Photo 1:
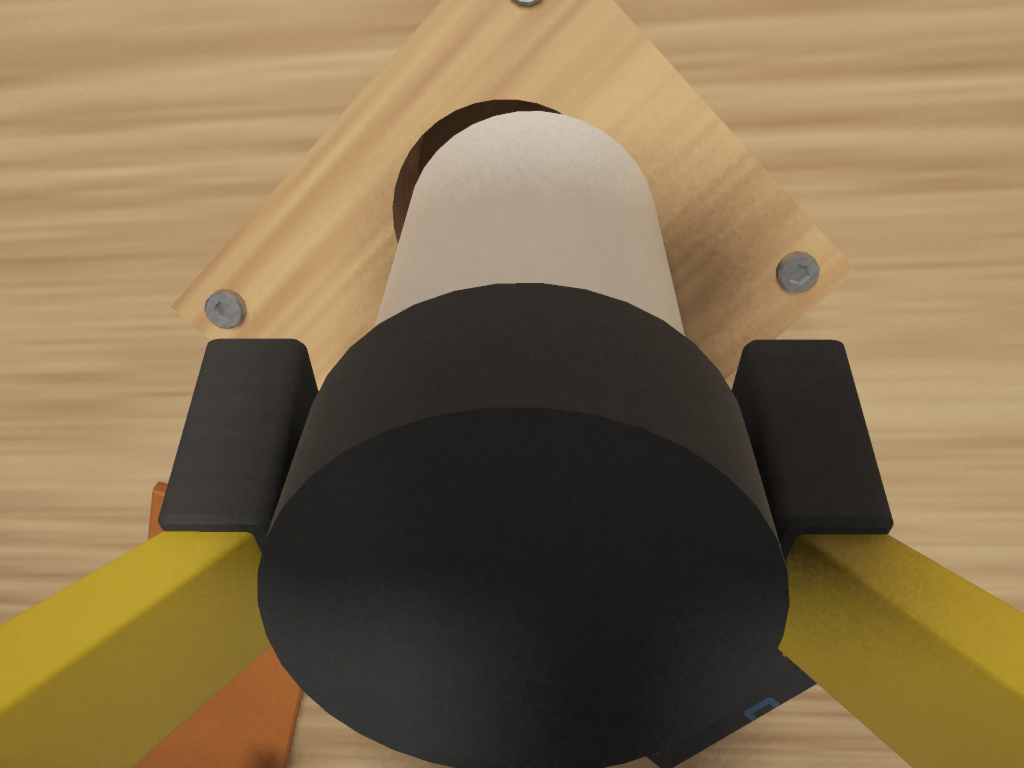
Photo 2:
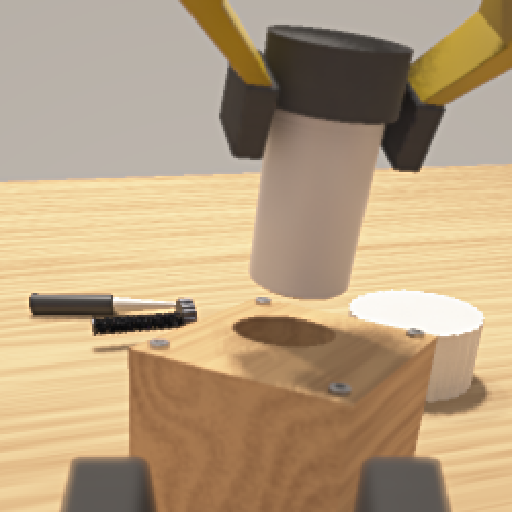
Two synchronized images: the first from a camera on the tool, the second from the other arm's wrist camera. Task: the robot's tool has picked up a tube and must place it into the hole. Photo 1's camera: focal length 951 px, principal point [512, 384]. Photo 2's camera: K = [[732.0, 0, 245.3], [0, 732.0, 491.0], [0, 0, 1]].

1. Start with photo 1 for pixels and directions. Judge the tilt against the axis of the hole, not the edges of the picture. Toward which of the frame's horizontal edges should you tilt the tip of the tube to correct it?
Toward the bottom edge

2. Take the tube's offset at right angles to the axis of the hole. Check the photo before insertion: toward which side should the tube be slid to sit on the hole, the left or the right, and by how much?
The left, 3 mm

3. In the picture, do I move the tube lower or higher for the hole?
Move it lower in the picture.

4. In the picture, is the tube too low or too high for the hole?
It's too high in the picture.

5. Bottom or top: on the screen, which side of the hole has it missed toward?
top
